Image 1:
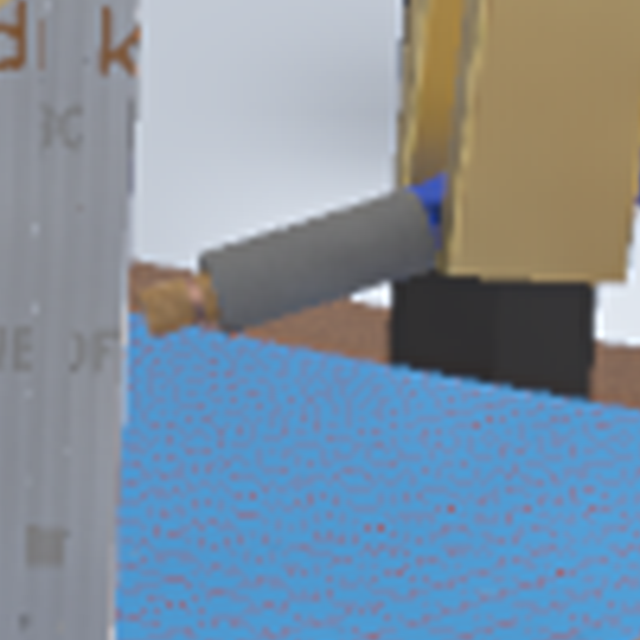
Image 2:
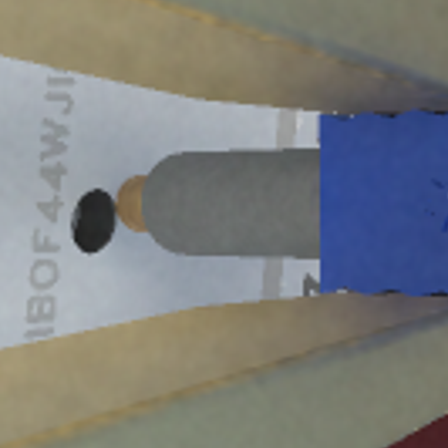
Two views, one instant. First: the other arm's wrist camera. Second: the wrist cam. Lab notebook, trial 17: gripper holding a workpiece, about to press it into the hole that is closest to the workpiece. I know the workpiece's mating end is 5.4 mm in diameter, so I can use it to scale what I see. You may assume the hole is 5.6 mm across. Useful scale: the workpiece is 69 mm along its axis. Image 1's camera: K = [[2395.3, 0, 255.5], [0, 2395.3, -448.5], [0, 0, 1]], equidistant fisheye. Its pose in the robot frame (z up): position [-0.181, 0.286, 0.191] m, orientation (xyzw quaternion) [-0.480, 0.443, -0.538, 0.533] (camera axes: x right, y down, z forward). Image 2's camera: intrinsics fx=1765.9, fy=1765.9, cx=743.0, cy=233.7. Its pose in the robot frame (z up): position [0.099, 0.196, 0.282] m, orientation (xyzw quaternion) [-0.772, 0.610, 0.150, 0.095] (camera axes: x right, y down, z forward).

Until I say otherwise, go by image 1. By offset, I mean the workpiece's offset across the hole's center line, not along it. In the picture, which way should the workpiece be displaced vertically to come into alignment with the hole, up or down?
Up

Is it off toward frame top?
No

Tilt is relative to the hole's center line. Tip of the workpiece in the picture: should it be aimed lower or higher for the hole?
higher

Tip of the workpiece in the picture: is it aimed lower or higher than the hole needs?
lower

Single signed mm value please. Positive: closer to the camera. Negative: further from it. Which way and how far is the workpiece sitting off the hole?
-2.4

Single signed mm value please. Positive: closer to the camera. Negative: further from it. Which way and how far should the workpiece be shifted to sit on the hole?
2.4

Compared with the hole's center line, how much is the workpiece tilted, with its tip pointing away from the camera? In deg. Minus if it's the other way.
-4.6

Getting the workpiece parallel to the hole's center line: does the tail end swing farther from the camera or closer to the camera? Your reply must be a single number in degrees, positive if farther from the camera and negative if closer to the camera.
-4.6
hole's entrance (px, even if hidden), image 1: (112, 300)
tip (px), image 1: (144, 315)
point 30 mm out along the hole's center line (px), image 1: (398, 309)
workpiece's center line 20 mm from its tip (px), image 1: (322, 259)
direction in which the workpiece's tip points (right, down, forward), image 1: [-0.94, 0.24, -0.24]
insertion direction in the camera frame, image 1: [-1.00, -0.05, -0.07]
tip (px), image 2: (139, 203)
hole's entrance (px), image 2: (94, 221)
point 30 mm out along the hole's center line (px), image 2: (370, 267)
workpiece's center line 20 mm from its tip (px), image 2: (271, 203)
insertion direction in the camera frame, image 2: [-0.93, -0.14, 0.34]
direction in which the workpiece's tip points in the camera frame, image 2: [-0.78, -0.01, 0.62]
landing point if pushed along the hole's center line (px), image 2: (109, 198)
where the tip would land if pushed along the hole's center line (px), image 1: (111, 314)

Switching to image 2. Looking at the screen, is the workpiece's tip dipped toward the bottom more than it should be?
Yes

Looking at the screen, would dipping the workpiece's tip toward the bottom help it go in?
No
